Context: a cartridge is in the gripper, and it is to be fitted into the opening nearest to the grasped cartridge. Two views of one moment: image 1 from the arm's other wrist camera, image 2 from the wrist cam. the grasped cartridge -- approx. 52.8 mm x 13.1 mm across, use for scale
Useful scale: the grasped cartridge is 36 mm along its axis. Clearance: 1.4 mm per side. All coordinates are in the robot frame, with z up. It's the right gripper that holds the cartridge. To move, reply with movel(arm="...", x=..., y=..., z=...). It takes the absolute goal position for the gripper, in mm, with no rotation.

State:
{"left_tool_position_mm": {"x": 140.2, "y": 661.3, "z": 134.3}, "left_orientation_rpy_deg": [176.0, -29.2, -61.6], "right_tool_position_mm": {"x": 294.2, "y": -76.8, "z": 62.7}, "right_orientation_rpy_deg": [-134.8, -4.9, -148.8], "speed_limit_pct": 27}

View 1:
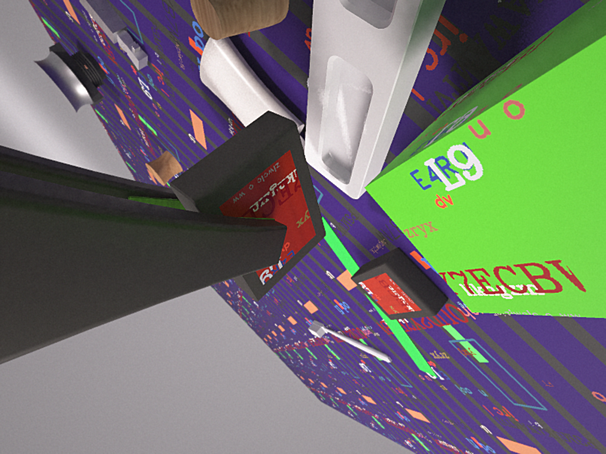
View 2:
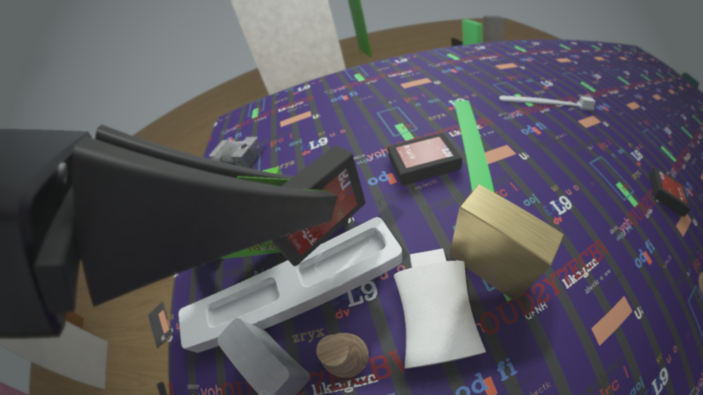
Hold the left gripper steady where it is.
movel(arm="left", x=140.2, y=661.3, z=134.3)
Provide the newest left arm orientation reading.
[176.0, -29.2, -61.6]
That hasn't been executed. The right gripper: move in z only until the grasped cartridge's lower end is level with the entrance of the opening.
movel(arm="right", x=294.2, y=-76.8, z=36.6)
